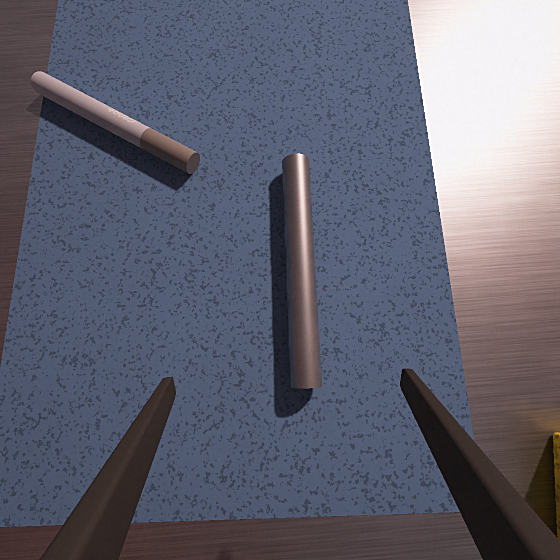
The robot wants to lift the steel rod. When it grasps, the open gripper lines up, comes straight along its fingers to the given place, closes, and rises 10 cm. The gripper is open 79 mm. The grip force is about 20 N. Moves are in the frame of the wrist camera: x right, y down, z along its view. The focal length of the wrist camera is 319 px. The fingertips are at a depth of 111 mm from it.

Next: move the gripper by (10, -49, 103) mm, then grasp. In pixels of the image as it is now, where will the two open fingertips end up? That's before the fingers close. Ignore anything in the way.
(240, 262) and (358, 258)

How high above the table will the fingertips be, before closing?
8 mm

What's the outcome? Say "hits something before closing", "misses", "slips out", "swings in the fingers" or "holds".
holds
